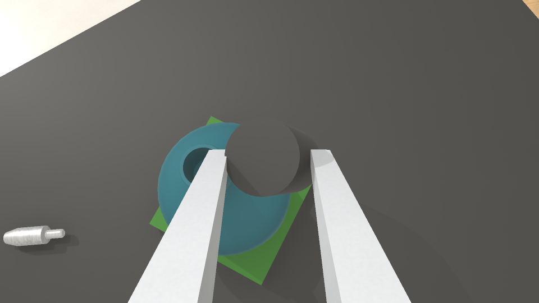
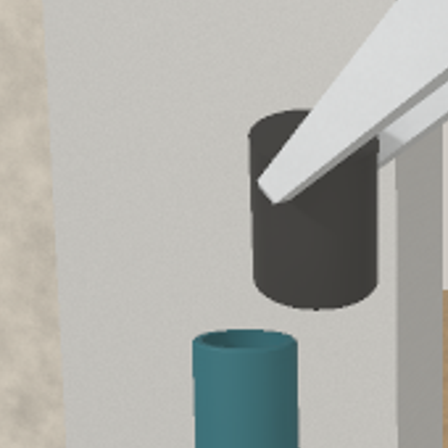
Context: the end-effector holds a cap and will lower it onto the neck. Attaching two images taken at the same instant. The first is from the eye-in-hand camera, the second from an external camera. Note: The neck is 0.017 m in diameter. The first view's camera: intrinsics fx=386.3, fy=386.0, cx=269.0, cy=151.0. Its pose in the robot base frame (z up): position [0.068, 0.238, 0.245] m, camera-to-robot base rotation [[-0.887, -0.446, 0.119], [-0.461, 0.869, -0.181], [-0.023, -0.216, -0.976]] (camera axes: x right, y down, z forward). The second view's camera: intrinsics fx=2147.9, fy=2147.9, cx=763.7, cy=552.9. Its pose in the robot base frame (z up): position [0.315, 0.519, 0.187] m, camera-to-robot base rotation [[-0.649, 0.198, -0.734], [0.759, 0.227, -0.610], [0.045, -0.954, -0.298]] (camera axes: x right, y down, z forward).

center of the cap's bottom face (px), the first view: (289, 160)
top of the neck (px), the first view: (202, 166)
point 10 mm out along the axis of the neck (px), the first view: (196, 161)
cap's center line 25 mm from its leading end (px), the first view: (264, 157)
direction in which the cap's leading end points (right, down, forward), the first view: [0.33, 0.06, 0.94]
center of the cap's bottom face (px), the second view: (316, 279)
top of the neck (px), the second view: (244, 339)
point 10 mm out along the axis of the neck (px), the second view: (243, 279)
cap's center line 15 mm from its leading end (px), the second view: (314, 204)
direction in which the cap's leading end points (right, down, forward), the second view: [-0.11, 0.80, 0.59]
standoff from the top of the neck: 5 mm
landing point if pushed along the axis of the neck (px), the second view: (316, 306)
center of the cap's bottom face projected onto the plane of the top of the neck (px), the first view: (289, 163)

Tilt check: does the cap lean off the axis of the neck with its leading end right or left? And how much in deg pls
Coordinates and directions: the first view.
right, 18°

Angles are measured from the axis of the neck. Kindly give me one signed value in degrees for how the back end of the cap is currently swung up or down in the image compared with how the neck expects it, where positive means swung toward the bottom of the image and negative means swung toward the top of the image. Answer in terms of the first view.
+8°

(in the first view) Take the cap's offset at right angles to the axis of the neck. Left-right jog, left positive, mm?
31 mm

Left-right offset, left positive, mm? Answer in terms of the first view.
-31 mm

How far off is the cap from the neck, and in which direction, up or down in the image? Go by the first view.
1 mm up

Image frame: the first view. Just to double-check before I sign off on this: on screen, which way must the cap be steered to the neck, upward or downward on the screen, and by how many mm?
Downward, 1 mm

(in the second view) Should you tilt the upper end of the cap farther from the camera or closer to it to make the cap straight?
farther

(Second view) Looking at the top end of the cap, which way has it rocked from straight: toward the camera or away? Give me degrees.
Toward the camera, 20°
